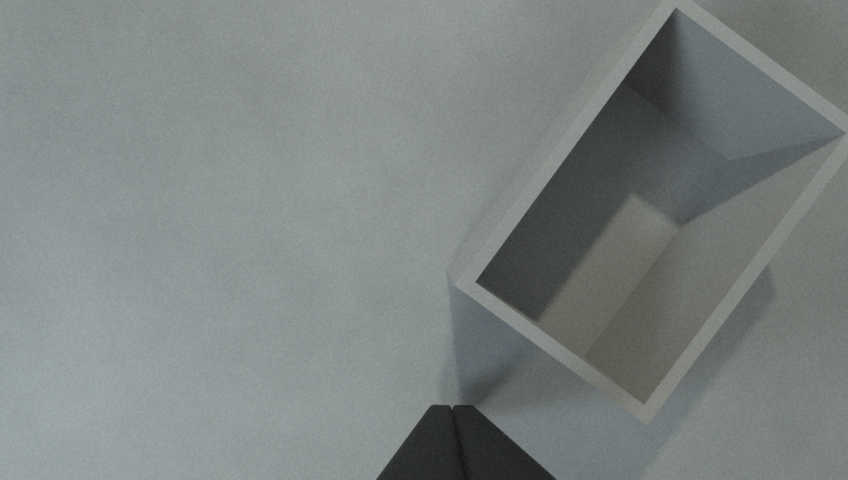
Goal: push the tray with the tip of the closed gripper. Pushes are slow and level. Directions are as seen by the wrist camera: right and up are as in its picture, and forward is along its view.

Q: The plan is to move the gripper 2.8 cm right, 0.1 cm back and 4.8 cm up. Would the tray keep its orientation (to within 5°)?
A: Yes.

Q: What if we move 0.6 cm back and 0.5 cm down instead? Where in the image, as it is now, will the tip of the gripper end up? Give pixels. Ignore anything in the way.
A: [452, 438]
